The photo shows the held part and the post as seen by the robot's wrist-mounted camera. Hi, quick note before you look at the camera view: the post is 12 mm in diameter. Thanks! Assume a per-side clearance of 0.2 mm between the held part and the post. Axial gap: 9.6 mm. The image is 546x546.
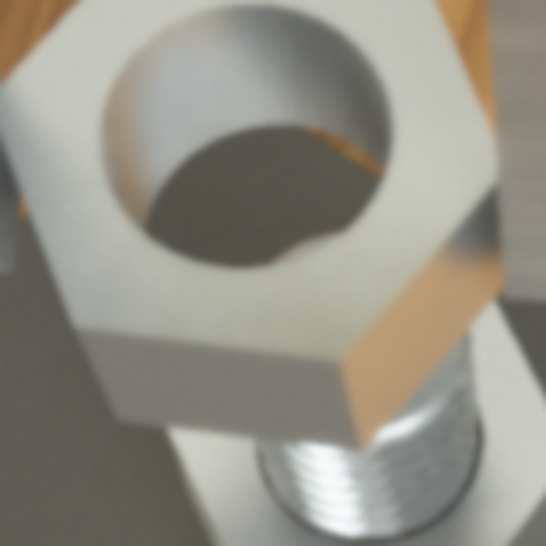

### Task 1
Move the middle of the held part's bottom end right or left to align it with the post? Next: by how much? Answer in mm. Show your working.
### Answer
Bottom at [276, 246], post at [352, 333]
Gap along the axis ≈ 9.6 mm
Pushed straight on, it lands at [296, 340]
Its miss has a component of 57.0 px left
Scale that way ≈ 20.24 px/mm
Offset = 57.0 / 20.24 = 2.8 mm
Answer: right, 2.8 mm
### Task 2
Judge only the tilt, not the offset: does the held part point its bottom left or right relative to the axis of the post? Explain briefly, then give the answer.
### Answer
Bottom at [276, 246]
10 mm back along its center line: [247, 136]
If it were straight, that would be at [252, 129]
The difference has a component of 6.4 px left
At about 23.81 px/mm, that's 6.4 / 23.81 = 0.3 mm
Its back end leans asin(0.3 / 10) = 2° that way, so its bottom points right
Answer: right
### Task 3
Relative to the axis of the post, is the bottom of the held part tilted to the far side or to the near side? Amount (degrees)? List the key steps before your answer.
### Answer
Bottom at [276, 246]
10 mm back along its center line: [247, 136]
If it were straight, that would be at [252, 129]
The difference has a component of 5.9 px to the near side
At about 21.07 px/mm, that's 5.9 / 21.07 = 0.3 mm
Its back end leans asin(0.3 / 10) = 2° that way, so its bottom points to the far side
Answer: far side, 2°
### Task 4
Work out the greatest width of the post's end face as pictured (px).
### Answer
232 px
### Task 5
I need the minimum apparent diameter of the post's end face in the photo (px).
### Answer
209 px
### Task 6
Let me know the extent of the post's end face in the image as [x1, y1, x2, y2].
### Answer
[236, 229, 468, 439]
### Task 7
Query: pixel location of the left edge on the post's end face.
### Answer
[238, 352]
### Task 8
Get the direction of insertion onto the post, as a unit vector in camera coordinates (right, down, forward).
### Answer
[-0.03, 0.27, 0.96]
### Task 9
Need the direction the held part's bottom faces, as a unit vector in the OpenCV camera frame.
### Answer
[-0.01, 0.24, 0.97]
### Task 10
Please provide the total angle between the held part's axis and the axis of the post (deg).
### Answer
2°
